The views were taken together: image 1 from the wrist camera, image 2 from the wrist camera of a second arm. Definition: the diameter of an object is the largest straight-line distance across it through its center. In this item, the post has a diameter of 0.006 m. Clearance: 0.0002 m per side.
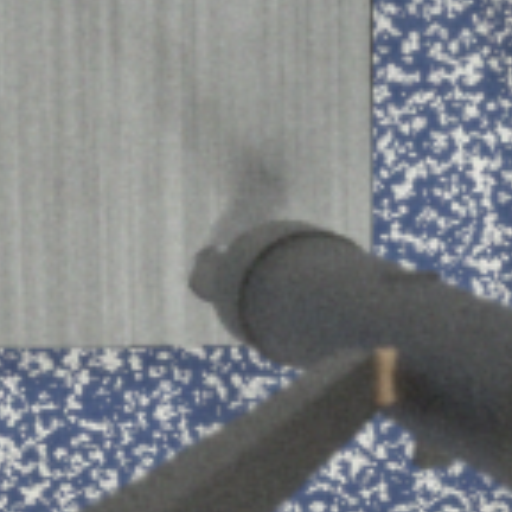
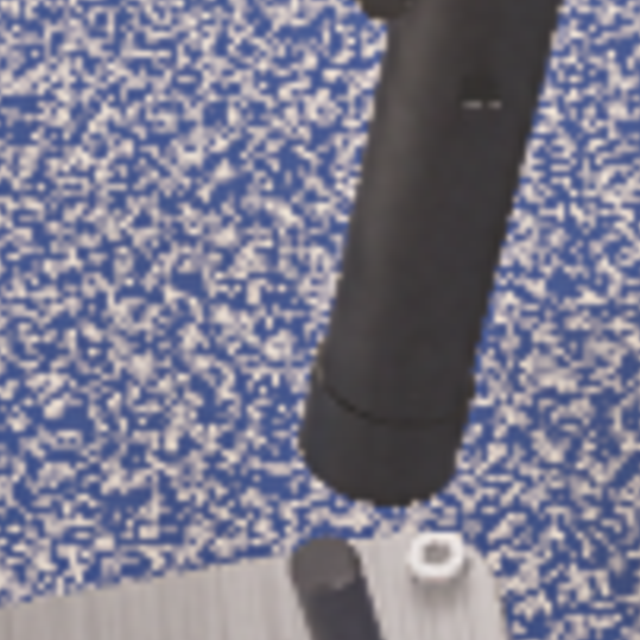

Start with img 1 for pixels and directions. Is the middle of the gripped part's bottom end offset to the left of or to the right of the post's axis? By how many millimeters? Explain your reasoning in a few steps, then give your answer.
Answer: Leading end at (283, 286), post at (219, 276)
Gap along the axis ≈ 10.2 mm
Pushed straight on, it lands at (291, 263)
Its miss has a component of 73.1 px to the right
Scale that way ≈ 11.2 px/mm
Offset = 73.1 / 11.2 = 6.5 mm
=> right, 6.5 mm
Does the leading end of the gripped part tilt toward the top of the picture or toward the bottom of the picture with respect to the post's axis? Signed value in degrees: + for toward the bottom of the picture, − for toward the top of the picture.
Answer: 2
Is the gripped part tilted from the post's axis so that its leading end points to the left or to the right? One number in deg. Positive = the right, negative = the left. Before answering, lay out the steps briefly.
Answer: Leading end at (283, 286)
50 mm back along its center line: (482, 380)
If it were straight, that would be at (225, 442)
The difference has a component of 258.0 px to the right
At about 15.07 px/mm, that's 258.0 / 15.07 = 17.1 mm
Its rear end leans asin(17.1 / 50) = 20° that way, so its leading end points to the left
=> -20
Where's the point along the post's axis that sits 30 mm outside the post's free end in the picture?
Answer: (179, 352)
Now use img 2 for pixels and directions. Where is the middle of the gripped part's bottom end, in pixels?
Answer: (377, 453)
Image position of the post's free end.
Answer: (322, 560)
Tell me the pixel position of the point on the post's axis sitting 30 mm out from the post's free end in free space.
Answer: (244, 307)
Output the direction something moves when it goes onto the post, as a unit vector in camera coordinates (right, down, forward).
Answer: [0.02, 0.56, 0.83]
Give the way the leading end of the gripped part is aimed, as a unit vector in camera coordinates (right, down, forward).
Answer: [-0.30, 0.64, 0.70]
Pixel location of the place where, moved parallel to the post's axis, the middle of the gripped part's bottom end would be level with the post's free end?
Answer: (399, 534)
